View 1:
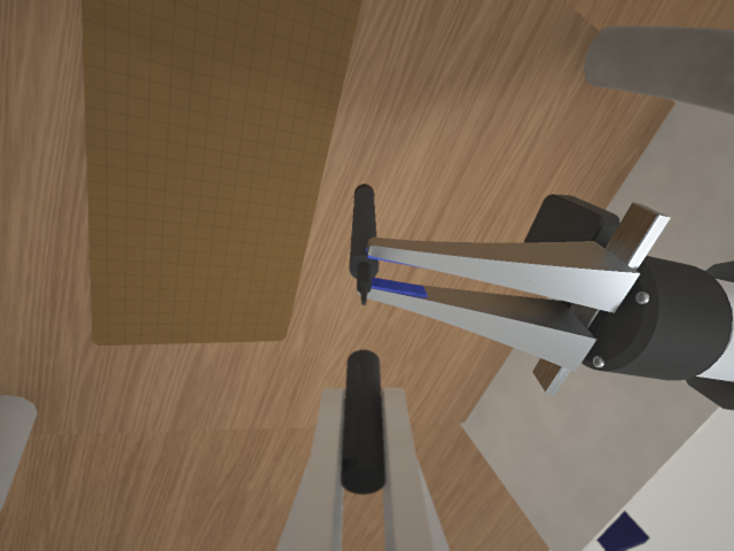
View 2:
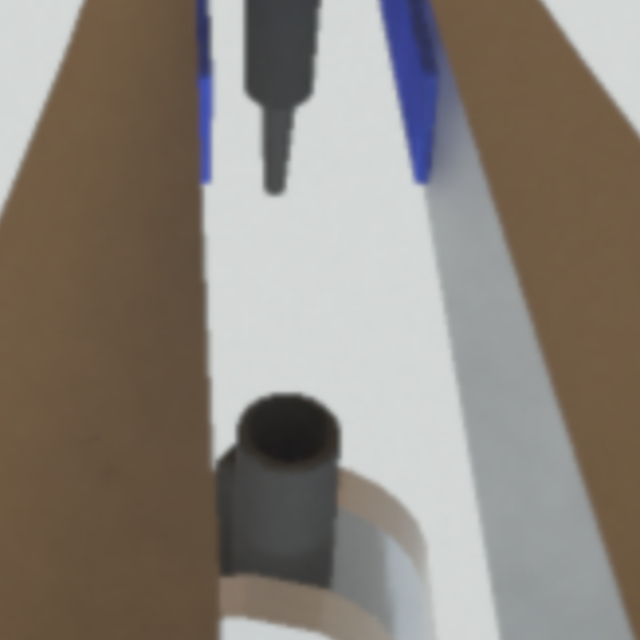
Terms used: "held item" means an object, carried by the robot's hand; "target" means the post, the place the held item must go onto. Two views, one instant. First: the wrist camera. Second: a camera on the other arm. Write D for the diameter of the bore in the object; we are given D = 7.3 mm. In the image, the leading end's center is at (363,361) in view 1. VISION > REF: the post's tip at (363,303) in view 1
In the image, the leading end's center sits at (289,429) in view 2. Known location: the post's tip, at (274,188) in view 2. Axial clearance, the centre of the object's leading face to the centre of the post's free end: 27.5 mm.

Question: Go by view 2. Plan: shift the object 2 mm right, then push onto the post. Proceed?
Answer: Not yet. That move goes the wrong way. Shift the object 2 mm left. Then slide it straight on.
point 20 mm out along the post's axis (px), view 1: (363,339)
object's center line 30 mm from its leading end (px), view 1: (363,455)
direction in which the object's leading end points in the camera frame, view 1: [-0.01, -0.48, 0.88]
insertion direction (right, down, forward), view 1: [-0.01, -0.48, 0.88]
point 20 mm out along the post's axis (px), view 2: (267,365)
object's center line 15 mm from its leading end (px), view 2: (283,542)
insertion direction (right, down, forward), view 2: [0.00, -0.84, -0.54]
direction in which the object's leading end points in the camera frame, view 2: [-0.01, -0.84, -0.54]
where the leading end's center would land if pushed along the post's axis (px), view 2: (301,192)
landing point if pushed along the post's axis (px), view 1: (363,308)
